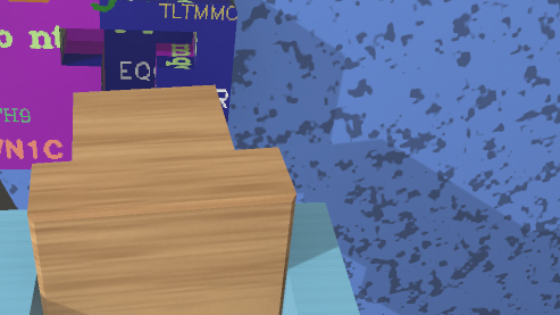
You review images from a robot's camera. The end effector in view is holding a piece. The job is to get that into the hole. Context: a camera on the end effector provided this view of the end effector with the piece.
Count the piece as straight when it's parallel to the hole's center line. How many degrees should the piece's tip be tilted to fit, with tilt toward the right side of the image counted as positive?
5°
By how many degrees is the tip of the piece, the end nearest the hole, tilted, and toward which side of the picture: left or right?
5° to the left
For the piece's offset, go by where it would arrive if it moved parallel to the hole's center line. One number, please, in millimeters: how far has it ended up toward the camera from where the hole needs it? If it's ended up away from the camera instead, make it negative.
-8.3 mm
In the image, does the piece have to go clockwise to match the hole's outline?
Yes.
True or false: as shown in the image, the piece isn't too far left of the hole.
True
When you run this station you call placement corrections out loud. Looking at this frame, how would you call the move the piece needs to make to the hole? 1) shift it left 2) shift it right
1
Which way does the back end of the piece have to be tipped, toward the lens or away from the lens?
Toward the lens
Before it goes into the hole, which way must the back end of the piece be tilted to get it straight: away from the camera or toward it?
The back end must be tilted 2° toward the camera.
